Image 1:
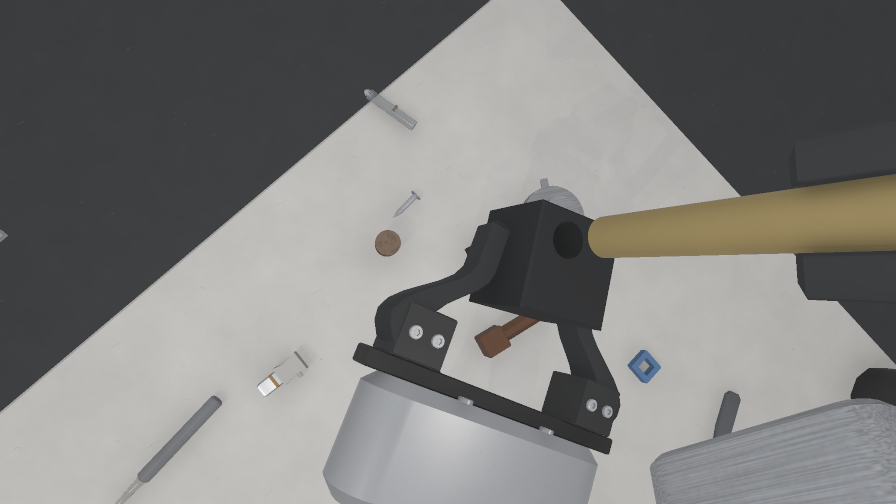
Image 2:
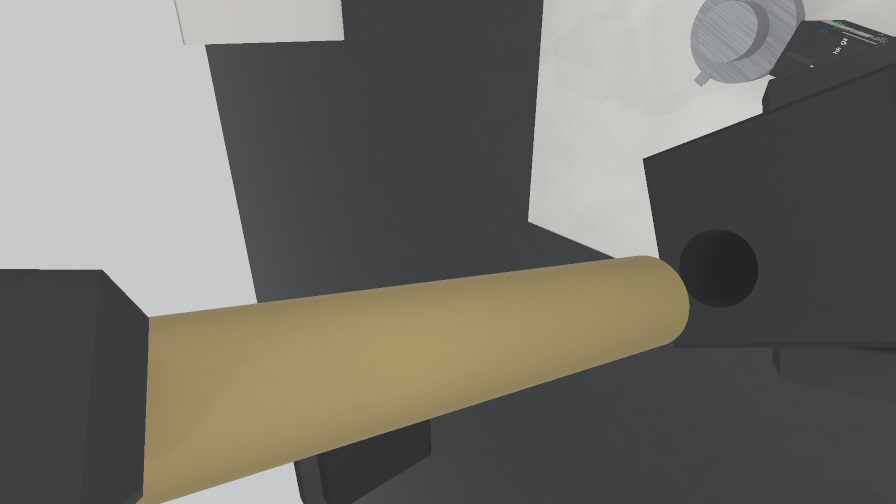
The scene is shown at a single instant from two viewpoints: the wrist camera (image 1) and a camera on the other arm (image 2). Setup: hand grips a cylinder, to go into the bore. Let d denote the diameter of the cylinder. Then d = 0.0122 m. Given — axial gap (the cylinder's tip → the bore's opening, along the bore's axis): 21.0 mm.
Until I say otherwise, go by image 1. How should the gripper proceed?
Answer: Swing the cylinder's back end 3.8° farther from the camera, pivoting on its tip. Move the cylinder 4 mm farther from the camera. Then push it straight in.
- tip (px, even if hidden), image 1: [603, 237]
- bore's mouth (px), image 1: [568, 240]
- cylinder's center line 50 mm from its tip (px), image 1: [772, 223]
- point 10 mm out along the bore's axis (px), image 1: [588, 238]
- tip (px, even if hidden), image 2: [647, 300]
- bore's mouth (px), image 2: [716, 268]
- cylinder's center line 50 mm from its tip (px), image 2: [259, 384]
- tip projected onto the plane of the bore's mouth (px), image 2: [729, 291]
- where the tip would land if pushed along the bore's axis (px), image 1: [558, 241]
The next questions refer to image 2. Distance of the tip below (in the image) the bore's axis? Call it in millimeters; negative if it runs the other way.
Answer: 4
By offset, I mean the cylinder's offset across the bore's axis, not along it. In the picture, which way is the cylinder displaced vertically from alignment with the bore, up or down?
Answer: Down
